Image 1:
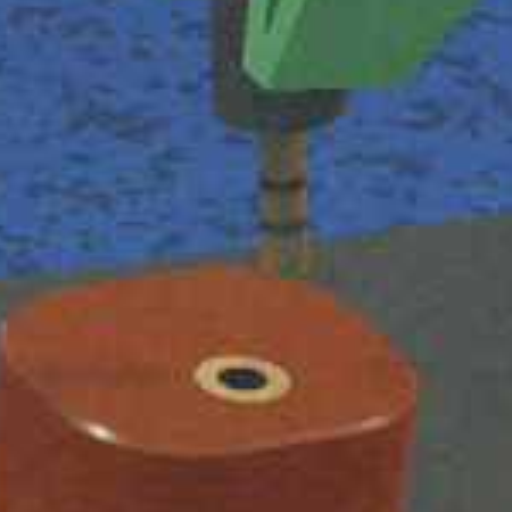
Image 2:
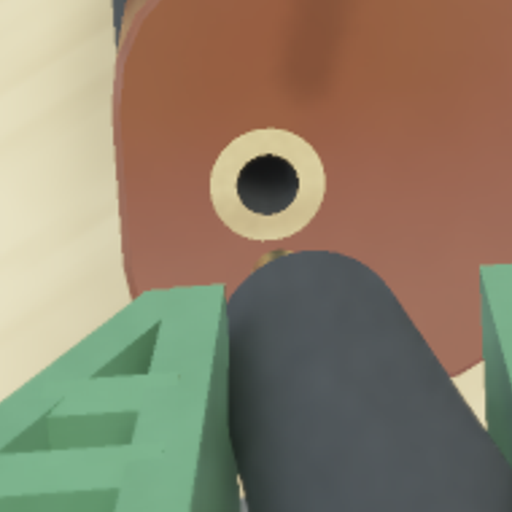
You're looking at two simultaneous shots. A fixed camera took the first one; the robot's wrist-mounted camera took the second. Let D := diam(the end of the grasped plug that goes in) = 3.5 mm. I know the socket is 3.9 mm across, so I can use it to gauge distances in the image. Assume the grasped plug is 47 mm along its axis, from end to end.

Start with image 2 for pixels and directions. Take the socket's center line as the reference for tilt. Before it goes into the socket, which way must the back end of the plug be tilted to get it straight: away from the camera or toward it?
The back end must be tilted 7° away from the camera.
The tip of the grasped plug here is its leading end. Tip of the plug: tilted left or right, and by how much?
Left by 5°
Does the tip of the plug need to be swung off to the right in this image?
Yes.
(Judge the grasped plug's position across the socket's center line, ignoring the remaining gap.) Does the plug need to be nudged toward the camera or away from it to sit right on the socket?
Toward it
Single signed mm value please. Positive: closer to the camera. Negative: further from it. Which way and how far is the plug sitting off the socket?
-2.7
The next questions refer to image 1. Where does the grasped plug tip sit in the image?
(285, 275)
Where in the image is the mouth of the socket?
(242, 379)
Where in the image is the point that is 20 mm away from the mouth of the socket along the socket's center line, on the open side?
(273, 143)
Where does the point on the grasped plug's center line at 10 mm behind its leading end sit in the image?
(281, 155)
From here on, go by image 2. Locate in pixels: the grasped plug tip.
(278, 277)
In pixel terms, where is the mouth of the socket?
(267, 184)
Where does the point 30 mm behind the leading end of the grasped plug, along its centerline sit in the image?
(362, 465)
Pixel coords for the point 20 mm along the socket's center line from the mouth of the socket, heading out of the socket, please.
(283, 315)
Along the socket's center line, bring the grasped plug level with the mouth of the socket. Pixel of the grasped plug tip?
(272, 225)
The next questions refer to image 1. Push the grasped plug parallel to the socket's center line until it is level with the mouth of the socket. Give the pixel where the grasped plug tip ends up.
(271, 373)
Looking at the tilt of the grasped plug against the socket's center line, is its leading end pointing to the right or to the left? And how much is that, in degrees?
Right, 8°
